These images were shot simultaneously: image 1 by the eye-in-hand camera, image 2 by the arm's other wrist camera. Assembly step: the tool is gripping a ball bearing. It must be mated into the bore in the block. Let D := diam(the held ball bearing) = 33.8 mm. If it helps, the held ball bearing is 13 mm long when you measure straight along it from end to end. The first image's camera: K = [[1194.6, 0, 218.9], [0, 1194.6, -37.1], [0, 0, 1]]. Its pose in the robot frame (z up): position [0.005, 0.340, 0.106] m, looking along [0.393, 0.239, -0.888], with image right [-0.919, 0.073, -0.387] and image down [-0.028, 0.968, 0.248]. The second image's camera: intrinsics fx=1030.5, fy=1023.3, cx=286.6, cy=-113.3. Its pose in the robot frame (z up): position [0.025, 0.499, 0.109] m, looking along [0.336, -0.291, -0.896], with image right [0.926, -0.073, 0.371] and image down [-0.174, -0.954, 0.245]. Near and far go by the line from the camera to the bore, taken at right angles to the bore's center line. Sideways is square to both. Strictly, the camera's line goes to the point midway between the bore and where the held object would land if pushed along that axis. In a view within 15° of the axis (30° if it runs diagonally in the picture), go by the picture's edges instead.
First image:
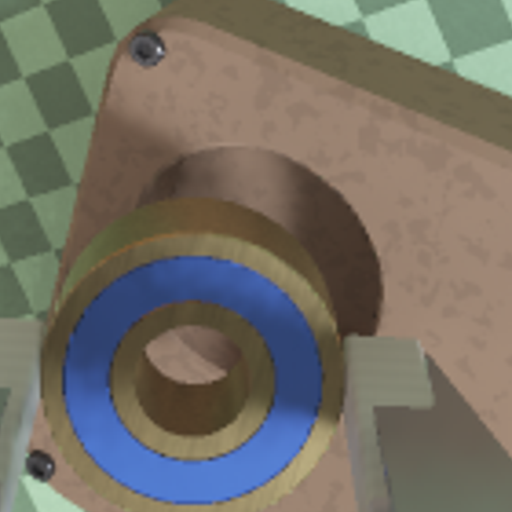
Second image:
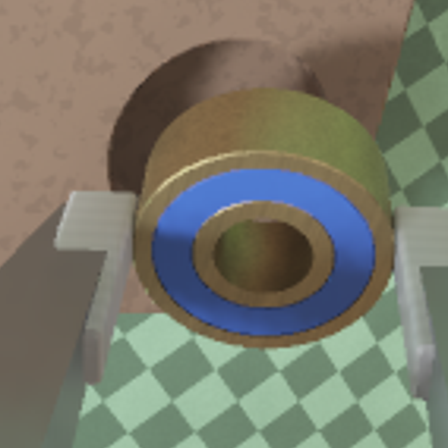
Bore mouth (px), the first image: [251, 270]
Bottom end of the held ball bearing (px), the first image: [194, 333]
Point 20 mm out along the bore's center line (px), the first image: [188, 352]
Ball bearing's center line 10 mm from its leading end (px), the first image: [193, 369]
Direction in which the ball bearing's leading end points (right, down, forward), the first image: [0.00, -0.10, 0.99]
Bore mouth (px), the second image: [223, 146]
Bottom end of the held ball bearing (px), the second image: [266, 187]
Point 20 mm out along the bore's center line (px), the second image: [270, 216]
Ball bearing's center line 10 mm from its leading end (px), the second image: [264, 239]
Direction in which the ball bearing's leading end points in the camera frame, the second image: [0.02, -0.42, 0.91]
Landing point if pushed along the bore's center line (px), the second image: [232, 138]
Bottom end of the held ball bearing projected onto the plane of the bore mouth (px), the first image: [240, 275]
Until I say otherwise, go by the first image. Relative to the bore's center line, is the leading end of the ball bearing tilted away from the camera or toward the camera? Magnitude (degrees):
Away, 21 degrees
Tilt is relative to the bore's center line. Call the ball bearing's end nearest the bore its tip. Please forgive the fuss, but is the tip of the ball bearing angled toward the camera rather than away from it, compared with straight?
No
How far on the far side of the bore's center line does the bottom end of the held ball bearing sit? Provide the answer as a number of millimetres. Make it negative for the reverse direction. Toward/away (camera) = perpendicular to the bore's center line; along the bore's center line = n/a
2
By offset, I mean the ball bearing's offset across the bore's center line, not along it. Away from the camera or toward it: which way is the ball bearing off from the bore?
away
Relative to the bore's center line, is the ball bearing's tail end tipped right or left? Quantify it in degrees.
Right, 14 degrees
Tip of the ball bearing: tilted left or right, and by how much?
Left by 14°
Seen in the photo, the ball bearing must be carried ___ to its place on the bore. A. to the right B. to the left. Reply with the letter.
A
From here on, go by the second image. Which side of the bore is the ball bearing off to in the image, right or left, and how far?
Right, 2 mm
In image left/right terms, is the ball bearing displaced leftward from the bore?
No
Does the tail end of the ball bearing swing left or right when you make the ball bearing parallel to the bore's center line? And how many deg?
Right, 24 degrees
